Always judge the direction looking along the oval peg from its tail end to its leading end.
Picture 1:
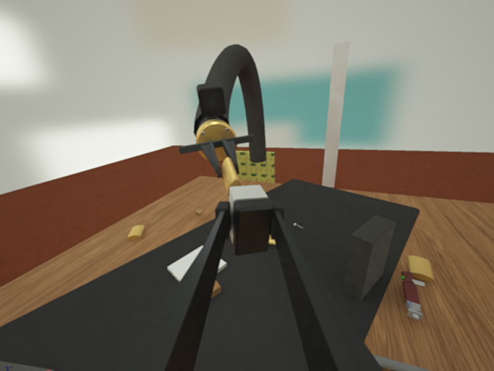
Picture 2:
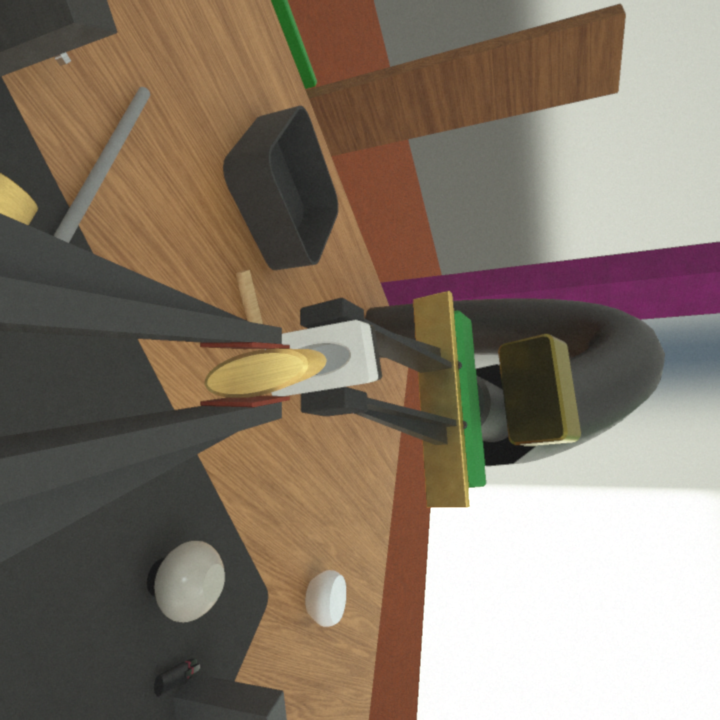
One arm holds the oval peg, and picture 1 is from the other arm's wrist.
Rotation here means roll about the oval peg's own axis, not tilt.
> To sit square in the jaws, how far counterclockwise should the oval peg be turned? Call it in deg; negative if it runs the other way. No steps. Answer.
-12

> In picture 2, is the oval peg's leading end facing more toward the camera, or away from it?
Away
